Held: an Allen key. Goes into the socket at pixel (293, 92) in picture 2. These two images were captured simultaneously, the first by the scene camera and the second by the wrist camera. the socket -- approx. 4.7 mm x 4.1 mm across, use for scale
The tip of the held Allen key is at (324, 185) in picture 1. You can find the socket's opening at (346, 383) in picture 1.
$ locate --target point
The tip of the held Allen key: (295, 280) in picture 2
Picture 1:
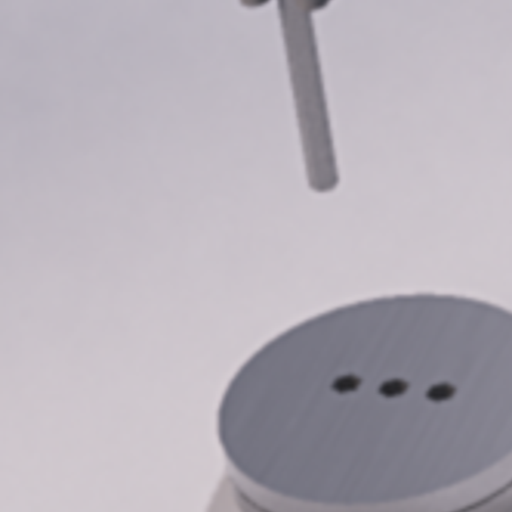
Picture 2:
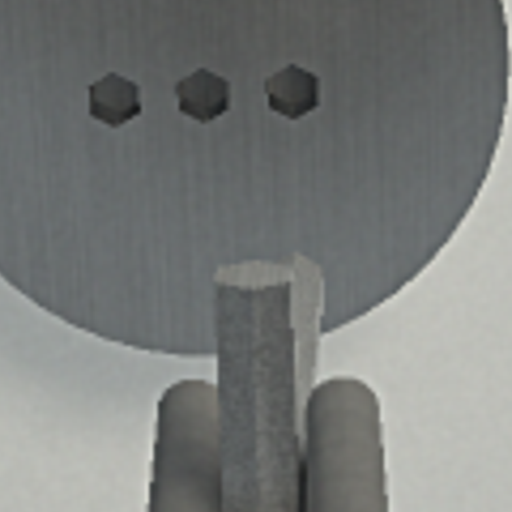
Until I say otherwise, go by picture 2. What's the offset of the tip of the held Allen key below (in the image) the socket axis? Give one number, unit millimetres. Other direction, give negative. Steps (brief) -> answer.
Tip at (295, 280), socket at (293, 92)
Gap along the axis ≈ 30.6 mm
Pushed straight in, it lands at (293, 160)
Its miss has a component of 67.9 px toward the bottom of the picture
Scale that way ≈ 11.97 px/mm
Offset = 67.9 / 11.97 = 5.7 mm
Answer: 5.7
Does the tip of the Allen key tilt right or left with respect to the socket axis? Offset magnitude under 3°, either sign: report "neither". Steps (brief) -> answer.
Tip at (295, 280)
30 mm back along its center line: (277, 449)
If it were straight, that would be at (297, 445)
The difference has a component of 19.6 px left
At about 17.43 px/mm, that's 19.6 / 17.43 = 1.1 mm
Its back end leans asin(1.1 / 30) = 2° that way, so its tip points right
Answer: neither
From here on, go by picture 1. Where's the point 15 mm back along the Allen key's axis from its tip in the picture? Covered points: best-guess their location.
(309, 96)
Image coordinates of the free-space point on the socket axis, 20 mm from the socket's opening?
(321, 270)
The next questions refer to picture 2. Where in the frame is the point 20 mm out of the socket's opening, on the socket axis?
(293, 159)
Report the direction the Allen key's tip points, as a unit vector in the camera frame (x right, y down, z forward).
[0.11, -0.30, 0.95]
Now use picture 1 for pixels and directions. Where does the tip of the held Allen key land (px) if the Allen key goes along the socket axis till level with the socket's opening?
(361, 359)
